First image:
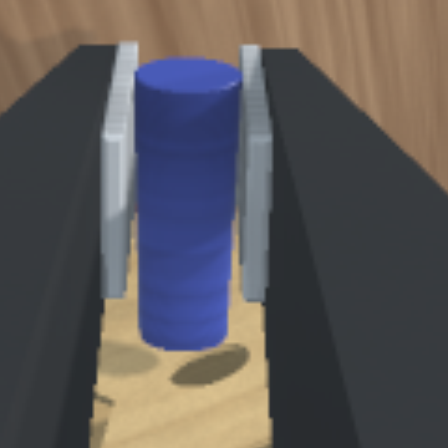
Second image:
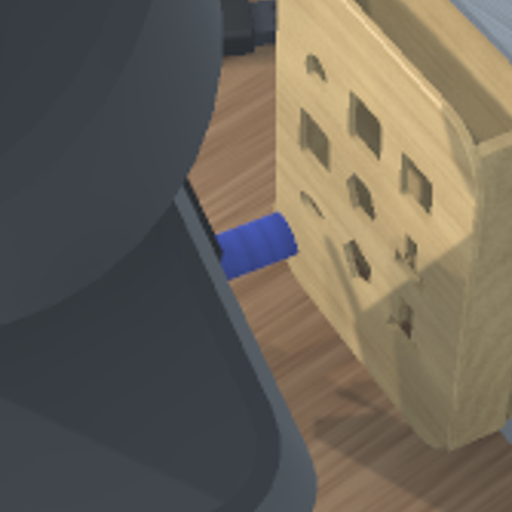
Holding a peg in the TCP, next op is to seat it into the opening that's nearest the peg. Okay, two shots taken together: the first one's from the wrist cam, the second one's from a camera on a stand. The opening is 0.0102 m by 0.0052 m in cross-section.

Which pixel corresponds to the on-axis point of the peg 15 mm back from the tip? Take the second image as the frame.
(223, 257)

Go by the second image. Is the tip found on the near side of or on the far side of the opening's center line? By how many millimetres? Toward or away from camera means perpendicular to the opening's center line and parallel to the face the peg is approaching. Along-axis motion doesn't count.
Near side, 2 mm

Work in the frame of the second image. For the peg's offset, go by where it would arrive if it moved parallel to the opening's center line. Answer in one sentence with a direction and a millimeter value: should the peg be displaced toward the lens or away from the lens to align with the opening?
It should be displaced 2 mm away from the lens.

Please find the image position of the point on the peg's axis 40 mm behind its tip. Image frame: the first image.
(188, 75)

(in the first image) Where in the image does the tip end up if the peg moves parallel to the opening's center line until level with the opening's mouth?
(183, 373)

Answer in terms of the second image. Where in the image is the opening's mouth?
(312, 209)

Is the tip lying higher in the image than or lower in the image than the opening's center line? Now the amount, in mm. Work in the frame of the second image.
Lower, 3 mm

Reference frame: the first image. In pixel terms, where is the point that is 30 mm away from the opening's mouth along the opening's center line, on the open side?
(213, 193)

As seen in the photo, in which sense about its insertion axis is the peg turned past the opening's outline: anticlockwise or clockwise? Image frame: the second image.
clockwise

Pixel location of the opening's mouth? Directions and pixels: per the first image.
(209, 365)

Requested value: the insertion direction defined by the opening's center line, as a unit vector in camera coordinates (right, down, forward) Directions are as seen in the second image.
[0.89, -0.36, 0.26]

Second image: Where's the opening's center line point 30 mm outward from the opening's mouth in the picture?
(183, 260)

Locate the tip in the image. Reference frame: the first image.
(182, 335)

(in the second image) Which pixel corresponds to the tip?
(288, 232)

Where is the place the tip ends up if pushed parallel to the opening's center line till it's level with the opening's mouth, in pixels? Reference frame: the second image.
(320, 219)

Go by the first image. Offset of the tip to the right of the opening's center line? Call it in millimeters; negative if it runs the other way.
-3

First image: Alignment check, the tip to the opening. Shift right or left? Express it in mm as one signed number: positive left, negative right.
-3
